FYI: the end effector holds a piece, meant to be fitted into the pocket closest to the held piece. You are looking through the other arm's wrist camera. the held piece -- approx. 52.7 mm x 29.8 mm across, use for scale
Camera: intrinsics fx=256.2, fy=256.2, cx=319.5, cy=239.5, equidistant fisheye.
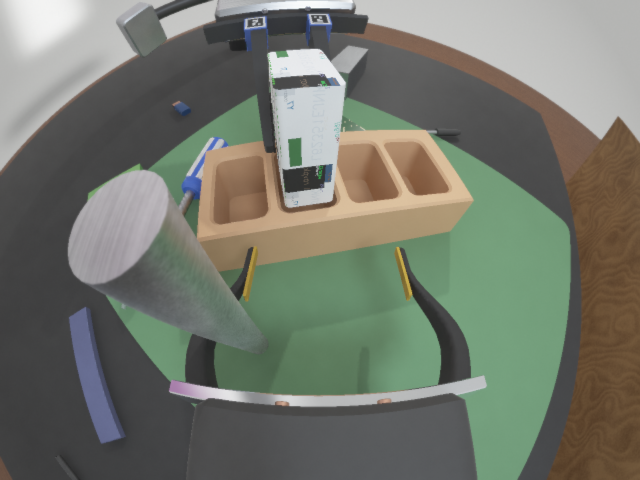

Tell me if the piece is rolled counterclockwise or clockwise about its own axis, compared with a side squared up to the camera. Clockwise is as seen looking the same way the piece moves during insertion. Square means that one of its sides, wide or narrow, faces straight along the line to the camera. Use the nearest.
Counterclockwise

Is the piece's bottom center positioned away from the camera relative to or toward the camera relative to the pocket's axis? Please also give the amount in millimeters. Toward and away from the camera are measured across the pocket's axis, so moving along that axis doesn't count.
Toward, 2.4 mm

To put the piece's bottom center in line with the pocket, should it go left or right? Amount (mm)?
Right, 0.2 mm

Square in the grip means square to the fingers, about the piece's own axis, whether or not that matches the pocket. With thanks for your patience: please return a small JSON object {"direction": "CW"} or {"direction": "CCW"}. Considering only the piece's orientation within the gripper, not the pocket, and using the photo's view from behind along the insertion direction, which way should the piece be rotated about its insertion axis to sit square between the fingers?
{"direction": "CW"}

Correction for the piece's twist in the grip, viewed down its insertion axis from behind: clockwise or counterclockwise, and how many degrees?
Clockwise 2°

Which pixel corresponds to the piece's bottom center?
(302, 174)

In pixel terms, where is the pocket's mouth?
(303, 174)

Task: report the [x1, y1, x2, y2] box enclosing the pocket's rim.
[272, 145, 339, 212]

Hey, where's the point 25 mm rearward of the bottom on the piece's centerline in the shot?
(302, 145)

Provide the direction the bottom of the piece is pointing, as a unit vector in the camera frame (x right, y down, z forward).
[-0.04, 0.51, 0.86]

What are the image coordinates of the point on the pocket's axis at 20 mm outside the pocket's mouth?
(302, 151)

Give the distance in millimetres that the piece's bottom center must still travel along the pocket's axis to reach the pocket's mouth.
2.1 mm

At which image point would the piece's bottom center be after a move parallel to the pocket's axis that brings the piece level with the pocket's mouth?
(302, 176)
